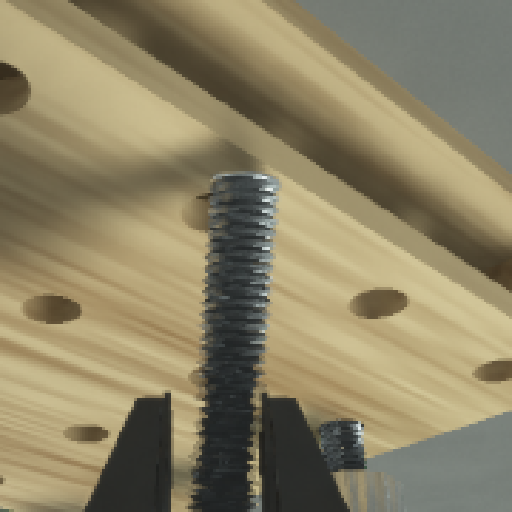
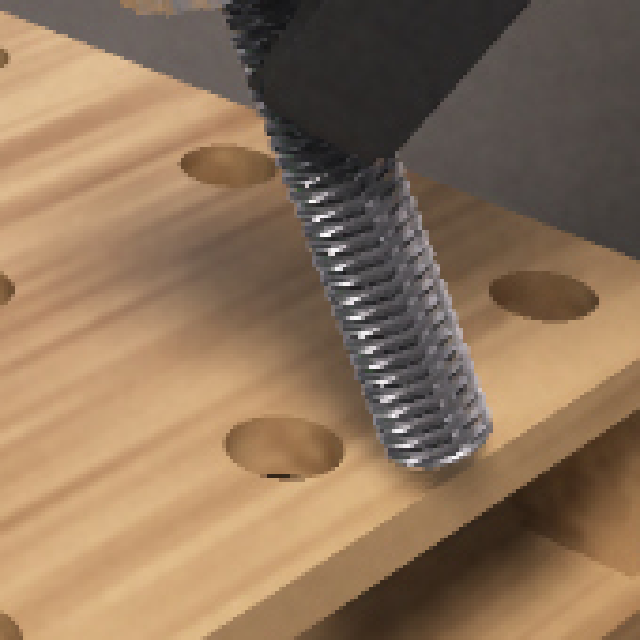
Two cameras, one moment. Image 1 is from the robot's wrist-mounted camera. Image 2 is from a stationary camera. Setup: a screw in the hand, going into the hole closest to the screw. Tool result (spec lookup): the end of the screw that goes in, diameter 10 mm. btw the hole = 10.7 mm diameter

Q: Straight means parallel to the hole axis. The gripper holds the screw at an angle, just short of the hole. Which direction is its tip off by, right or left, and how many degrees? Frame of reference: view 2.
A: Right, 23.3 degrees
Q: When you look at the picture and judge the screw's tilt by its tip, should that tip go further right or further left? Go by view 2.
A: The tip should go further left.
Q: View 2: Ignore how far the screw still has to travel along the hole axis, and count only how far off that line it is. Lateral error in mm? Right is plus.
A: 13.5 mm
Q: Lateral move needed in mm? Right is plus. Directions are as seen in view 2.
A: -13.5 mm
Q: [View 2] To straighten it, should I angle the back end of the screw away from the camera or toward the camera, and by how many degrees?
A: Toward the camera, 1.6 degrees
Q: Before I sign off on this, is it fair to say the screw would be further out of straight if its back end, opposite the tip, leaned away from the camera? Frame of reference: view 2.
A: Yes
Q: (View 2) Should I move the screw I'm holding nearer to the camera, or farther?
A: I should move it farther.
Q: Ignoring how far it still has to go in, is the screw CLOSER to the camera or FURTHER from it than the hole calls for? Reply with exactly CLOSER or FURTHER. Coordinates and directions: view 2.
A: CLOSER
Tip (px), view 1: (245,178)
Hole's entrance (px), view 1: (216,213)
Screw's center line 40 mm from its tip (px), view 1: (223,471)
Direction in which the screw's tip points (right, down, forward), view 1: [0.08, -0.99, 0.12]
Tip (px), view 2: (441,441)
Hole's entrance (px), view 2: (284,447)
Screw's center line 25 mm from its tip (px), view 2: (348,189)
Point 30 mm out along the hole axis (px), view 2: (309,138)
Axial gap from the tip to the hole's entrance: 3.1 mm
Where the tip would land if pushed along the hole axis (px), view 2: (437,472)
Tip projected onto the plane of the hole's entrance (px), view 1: (244,160)
